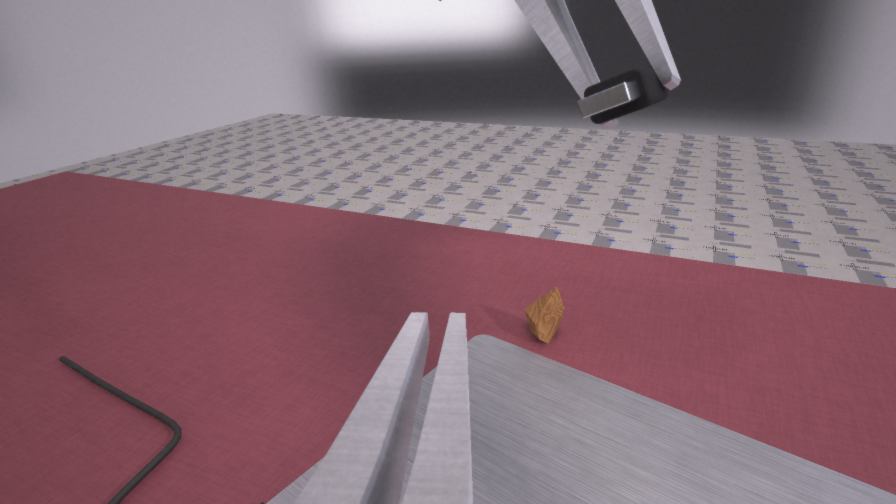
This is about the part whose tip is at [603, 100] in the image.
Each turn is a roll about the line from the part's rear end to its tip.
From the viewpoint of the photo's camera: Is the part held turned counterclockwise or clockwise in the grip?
clockwise

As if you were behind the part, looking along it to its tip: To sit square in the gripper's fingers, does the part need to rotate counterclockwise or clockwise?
clockwise

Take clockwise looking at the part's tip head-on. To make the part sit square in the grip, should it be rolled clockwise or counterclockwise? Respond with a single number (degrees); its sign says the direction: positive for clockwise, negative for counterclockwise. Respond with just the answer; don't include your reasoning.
-14
